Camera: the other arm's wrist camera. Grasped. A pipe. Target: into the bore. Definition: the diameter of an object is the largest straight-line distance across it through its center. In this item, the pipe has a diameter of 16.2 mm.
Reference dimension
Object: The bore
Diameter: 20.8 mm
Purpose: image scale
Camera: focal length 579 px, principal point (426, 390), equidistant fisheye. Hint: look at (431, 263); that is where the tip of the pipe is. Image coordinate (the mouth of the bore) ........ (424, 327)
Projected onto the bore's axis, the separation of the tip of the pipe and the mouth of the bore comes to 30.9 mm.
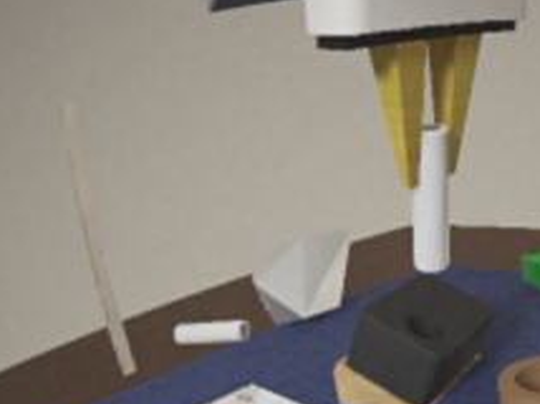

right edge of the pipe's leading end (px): (448, 264)
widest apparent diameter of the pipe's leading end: 34 px
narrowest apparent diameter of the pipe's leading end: 16 px
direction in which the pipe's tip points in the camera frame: [0.02, 0.75, 0.66]
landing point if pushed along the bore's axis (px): (412, 316)
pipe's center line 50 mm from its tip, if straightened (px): (467, 167)
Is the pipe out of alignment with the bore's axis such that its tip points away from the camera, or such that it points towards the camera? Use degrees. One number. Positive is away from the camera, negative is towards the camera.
7
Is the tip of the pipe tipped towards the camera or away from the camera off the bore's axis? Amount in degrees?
away, 7°
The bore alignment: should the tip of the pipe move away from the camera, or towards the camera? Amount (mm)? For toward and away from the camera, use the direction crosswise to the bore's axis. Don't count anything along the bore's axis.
Unclear from this view: somewhere between 10.0 mm towards and 1.0 mm away. A closer look or another angle would help.
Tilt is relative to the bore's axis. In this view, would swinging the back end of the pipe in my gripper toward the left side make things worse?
Yes
